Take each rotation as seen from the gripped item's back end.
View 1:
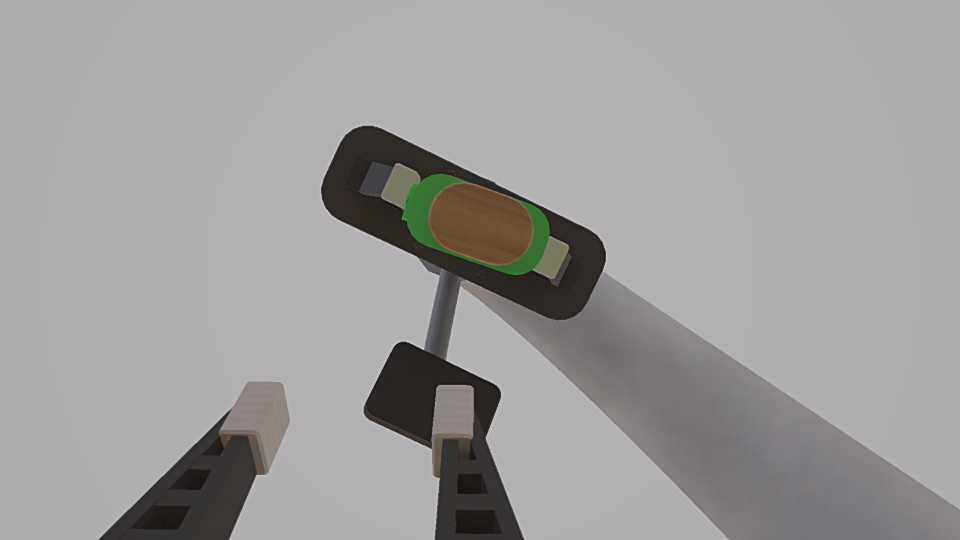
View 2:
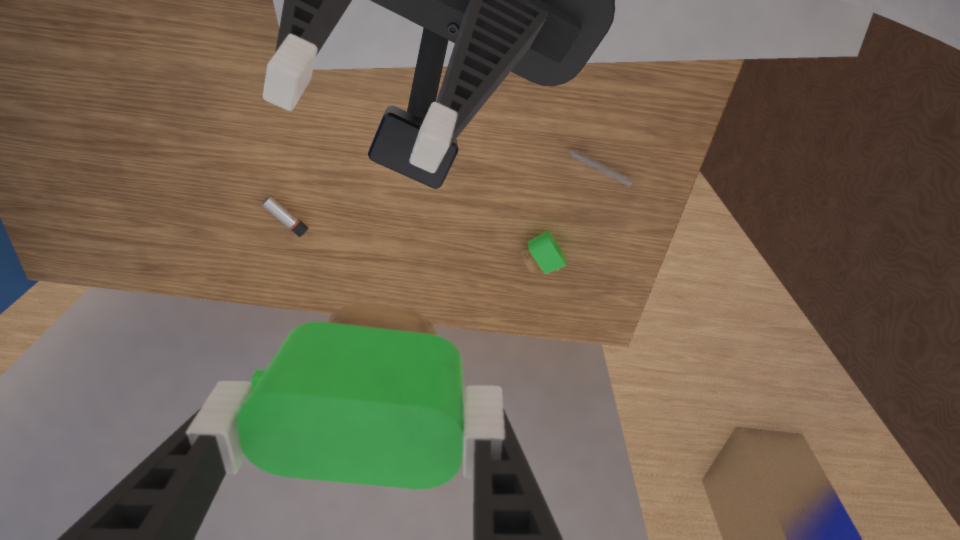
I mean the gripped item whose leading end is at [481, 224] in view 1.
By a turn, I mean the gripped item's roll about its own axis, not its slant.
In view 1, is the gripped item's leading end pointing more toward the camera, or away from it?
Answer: Toward

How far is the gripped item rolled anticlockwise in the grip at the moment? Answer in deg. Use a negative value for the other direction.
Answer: -6
